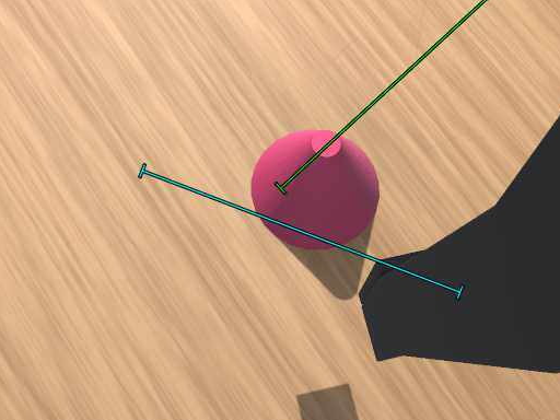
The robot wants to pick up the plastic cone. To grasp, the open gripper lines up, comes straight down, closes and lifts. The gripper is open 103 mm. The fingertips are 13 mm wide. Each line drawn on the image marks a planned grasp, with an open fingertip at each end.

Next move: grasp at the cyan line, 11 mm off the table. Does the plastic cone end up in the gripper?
No
